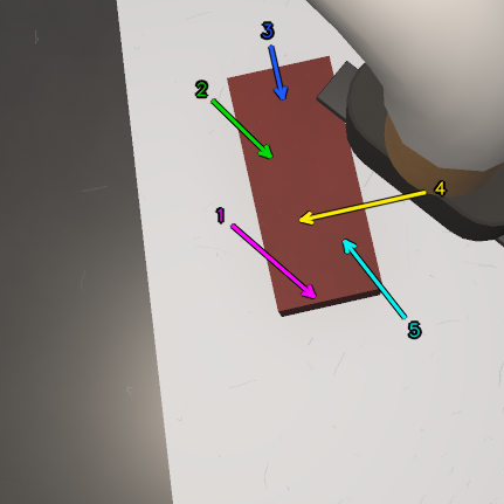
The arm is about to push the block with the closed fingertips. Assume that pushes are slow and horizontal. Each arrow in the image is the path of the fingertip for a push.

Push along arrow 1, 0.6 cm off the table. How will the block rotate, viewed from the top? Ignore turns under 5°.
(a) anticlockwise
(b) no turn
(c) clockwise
a
